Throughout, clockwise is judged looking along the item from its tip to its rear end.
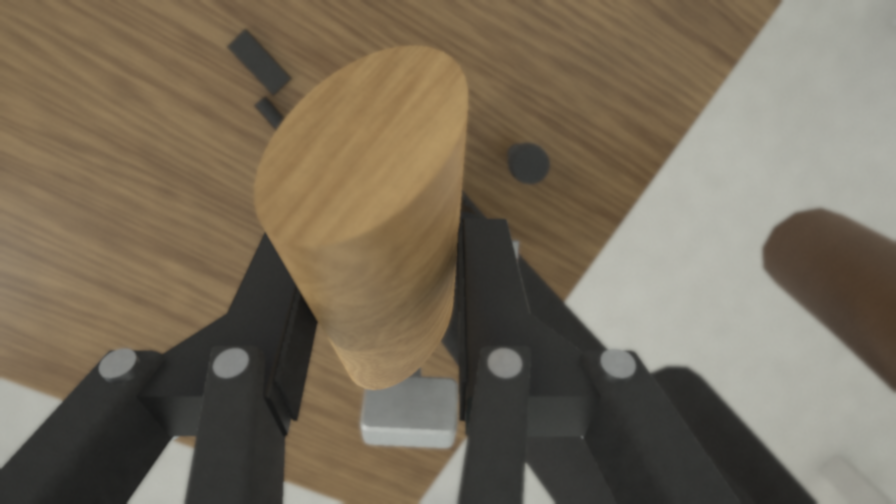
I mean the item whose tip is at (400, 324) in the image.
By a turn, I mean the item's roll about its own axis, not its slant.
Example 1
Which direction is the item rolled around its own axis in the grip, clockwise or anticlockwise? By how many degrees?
32° anticlockwise
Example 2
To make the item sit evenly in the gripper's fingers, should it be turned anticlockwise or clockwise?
Clockwise
